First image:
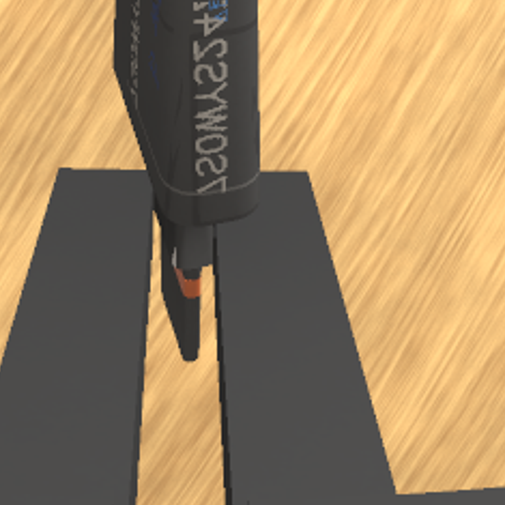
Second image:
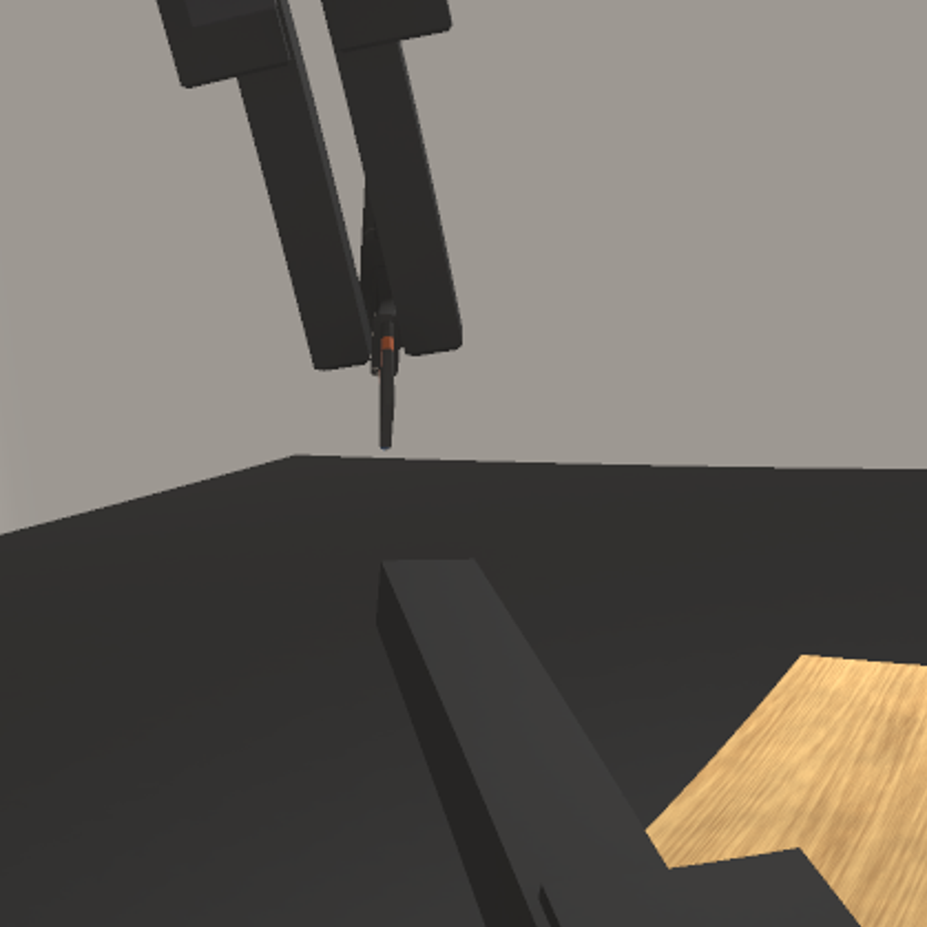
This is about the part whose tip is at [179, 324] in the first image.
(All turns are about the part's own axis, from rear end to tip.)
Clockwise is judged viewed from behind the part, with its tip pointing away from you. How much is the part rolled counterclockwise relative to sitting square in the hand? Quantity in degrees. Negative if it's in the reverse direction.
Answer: 15
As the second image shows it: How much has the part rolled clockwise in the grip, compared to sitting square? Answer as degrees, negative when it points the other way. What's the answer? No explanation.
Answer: 15
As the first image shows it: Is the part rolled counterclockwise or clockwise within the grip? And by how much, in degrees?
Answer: Counterclockwise, 15°
